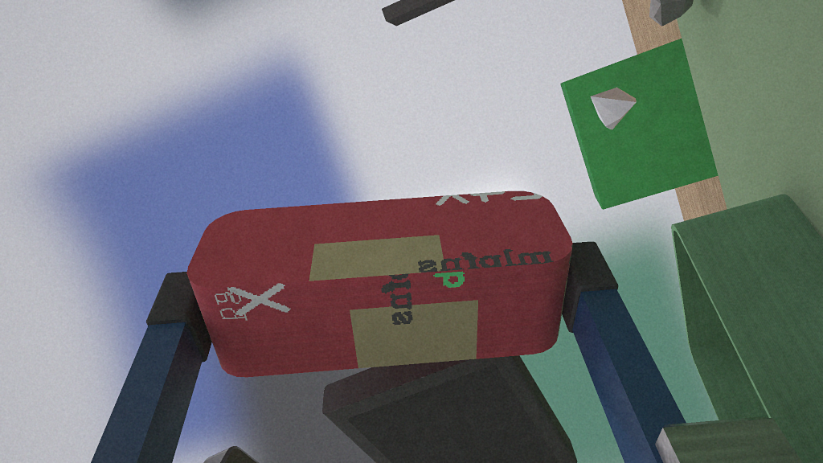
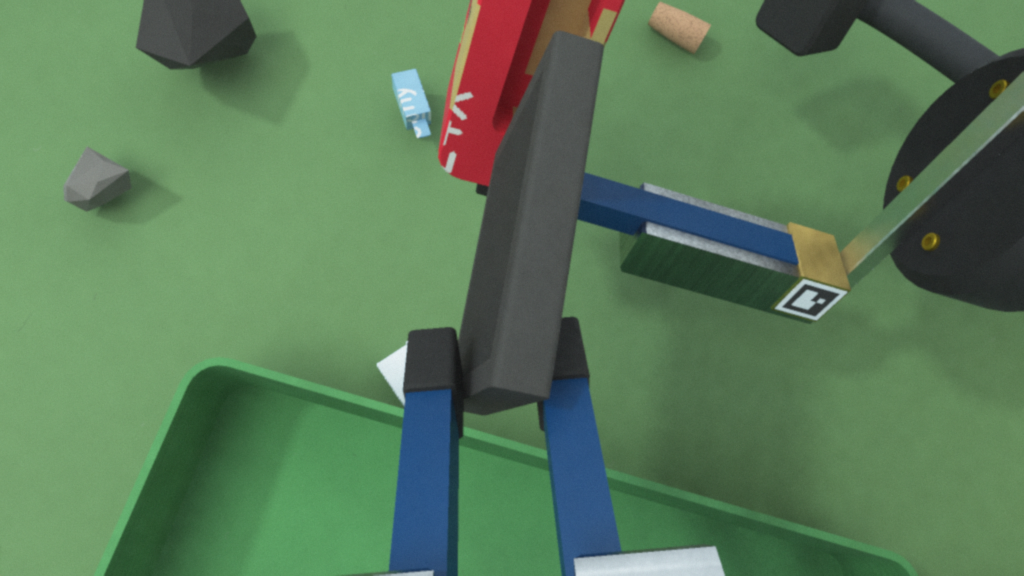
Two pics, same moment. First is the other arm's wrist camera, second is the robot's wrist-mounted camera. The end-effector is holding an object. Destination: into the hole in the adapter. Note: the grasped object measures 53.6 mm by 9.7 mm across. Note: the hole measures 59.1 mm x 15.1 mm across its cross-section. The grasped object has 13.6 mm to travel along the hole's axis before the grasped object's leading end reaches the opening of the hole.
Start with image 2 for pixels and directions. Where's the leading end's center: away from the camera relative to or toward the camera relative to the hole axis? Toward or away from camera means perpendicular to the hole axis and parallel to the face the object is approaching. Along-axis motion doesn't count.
Away
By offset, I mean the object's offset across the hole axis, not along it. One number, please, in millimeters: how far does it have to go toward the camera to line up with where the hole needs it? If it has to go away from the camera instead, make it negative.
+9.6 mm
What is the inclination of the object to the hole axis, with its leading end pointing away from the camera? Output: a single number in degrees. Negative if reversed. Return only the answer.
-23
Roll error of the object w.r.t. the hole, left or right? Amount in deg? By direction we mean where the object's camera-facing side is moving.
Left, 1°
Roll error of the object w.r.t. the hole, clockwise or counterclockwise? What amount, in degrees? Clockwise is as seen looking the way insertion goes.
Counterclockwise, 1°
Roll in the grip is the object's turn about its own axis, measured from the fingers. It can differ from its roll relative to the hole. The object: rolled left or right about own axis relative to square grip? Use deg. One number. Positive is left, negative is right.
-15
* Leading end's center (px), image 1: (408, 367)
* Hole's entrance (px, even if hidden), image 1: (365, 334)
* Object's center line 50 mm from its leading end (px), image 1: (480, 454)
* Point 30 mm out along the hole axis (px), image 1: (375, 410)
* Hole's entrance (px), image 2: (556, 35)
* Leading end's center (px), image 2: (540, 109)
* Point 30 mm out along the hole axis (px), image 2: (559, 117)
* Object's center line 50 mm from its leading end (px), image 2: (500, 330)
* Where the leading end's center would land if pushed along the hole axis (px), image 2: (540, 74)
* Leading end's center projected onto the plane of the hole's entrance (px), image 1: (405, 330)
